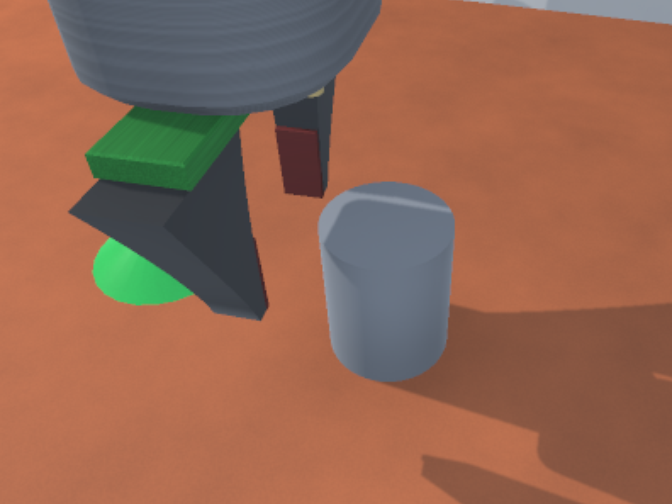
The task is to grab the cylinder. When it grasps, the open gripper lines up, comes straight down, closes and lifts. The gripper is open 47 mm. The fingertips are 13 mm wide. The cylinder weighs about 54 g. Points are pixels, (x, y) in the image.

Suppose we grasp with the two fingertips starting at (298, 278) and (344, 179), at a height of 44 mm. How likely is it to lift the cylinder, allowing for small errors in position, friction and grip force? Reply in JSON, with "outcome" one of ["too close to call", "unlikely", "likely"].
{"outcome": "unlikely"}
